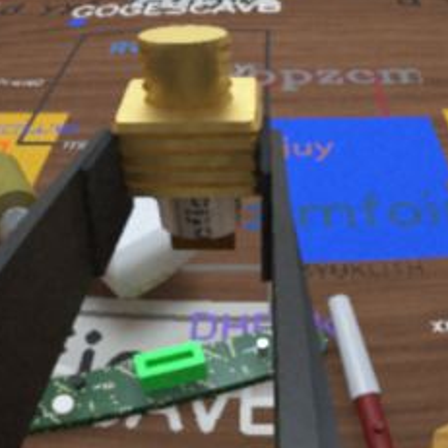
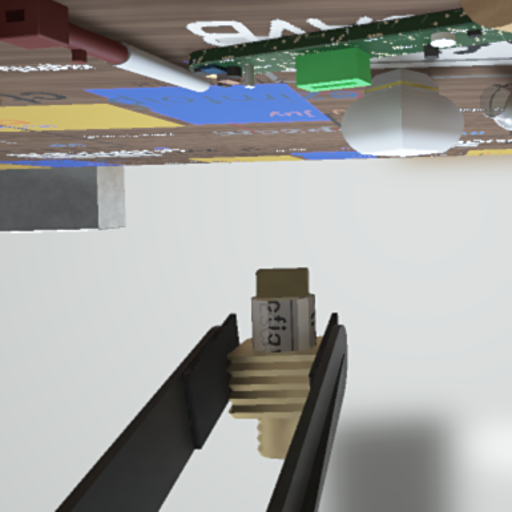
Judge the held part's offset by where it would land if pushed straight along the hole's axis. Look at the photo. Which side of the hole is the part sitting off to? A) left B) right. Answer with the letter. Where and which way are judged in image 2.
A
